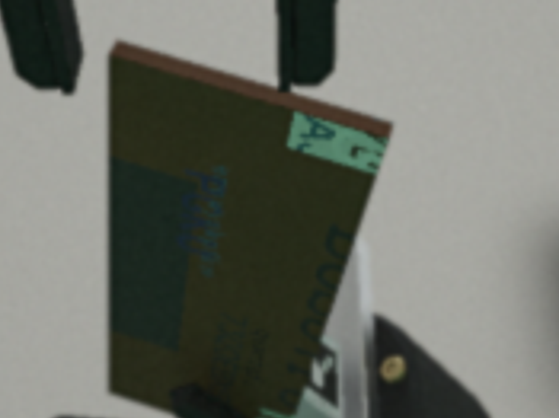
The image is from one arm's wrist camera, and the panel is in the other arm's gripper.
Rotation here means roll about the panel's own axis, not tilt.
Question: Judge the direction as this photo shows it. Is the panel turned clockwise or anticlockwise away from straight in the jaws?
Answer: Clockwise
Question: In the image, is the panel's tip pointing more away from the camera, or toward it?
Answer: Toward
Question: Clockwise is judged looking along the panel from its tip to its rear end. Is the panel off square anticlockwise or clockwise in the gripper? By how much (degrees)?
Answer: 16° clockwise
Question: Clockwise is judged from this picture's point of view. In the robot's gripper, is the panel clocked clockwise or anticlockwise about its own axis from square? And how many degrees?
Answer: 16° clockwise
